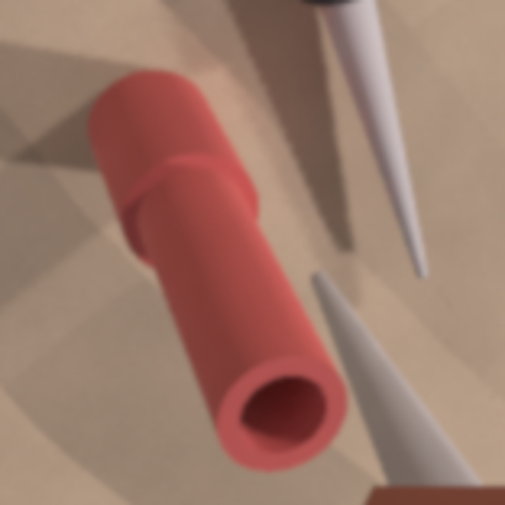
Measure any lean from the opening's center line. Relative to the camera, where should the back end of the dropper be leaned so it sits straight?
Toward the camera

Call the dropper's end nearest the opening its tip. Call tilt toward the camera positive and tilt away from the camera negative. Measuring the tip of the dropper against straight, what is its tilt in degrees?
+2°

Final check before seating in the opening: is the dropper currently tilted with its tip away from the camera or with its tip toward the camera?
It is tilted with its tip 2° toward the camera.

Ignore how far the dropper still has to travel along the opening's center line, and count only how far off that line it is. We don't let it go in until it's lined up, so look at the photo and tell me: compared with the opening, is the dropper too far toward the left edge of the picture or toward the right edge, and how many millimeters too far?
Toward the right edge, 9.2 mm

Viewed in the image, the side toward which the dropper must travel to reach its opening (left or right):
Left

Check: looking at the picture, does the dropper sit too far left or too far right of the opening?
Too far right

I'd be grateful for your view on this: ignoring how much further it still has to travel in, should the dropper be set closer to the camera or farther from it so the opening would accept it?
farther

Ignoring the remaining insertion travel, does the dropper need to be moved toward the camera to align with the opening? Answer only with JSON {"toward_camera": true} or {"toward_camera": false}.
{"toward_camera": false}

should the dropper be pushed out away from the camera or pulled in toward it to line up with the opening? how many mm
pushed out away from the camera, 13.5 mm
